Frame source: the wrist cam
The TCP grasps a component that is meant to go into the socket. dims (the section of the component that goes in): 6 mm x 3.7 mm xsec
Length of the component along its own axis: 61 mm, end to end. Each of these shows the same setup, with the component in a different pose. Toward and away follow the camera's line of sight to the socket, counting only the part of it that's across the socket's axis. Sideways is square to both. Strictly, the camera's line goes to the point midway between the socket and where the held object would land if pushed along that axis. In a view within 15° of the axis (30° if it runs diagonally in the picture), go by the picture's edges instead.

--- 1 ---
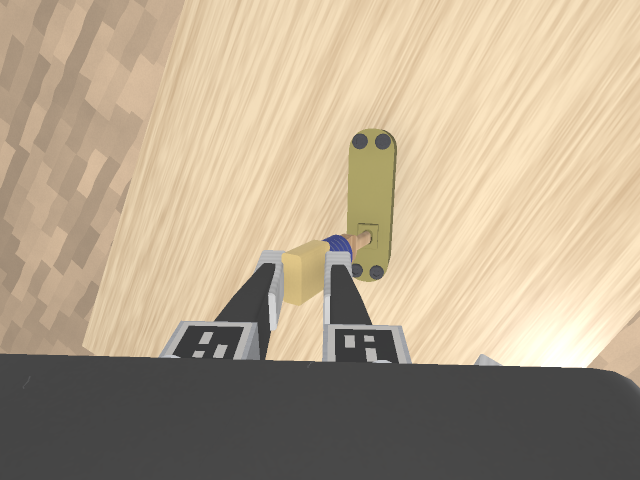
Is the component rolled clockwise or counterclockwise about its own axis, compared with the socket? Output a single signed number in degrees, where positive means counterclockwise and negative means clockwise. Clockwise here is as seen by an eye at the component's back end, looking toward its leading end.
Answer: 0.0
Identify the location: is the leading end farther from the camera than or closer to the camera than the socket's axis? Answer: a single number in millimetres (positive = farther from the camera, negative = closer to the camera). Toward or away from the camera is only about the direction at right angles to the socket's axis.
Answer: 0.0
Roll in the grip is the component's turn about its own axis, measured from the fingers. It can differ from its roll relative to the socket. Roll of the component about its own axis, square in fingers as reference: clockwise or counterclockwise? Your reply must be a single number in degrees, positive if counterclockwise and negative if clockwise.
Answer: 0.4

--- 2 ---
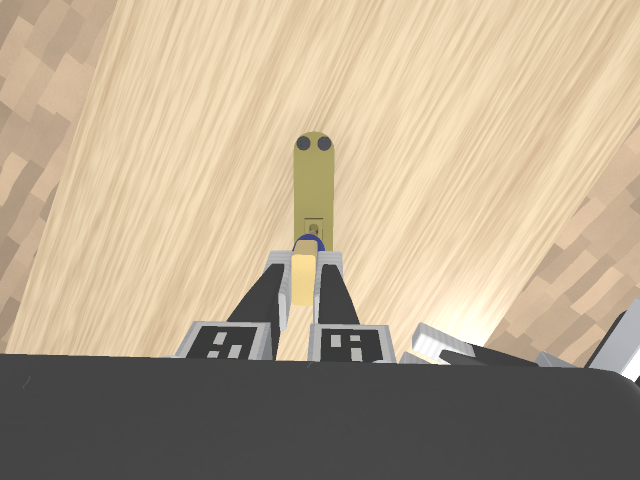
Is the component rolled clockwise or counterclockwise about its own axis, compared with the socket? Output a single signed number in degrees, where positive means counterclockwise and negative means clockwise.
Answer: 0.0
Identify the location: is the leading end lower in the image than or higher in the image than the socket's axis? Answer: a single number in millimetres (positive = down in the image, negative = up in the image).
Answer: 0.0
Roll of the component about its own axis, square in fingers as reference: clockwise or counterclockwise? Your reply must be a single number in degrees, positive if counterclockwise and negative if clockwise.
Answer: 0.0
